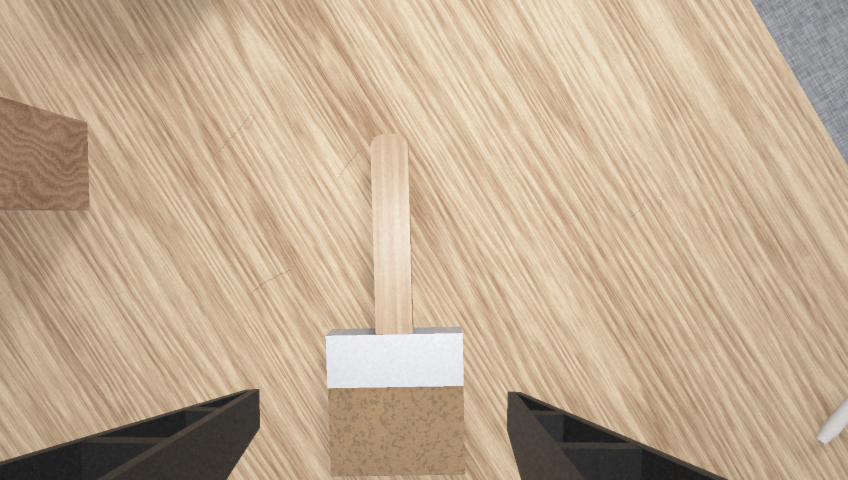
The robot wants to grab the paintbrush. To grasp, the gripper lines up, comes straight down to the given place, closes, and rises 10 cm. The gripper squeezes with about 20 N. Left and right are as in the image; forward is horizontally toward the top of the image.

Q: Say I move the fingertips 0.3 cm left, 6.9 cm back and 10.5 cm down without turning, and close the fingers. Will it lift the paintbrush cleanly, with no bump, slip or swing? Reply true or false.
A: false

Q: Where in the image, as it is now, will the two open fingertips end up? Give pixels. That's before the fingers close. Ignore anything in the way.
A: (338, 449) and (462, 451)

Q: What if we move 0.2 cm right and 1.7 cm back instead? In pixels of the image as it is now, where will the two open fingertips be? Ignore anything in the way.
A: (269, 470) and (515, 474)

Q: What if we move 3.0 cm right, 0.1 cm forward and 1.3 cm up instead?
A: (369, 428) and (652, 431)

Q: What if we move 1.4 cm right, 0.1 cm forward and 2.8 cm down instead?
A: (338, 368) and (536, 369)

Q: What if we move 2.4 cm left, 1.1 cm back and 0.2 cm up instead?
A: (162, 453) and (413, 456)
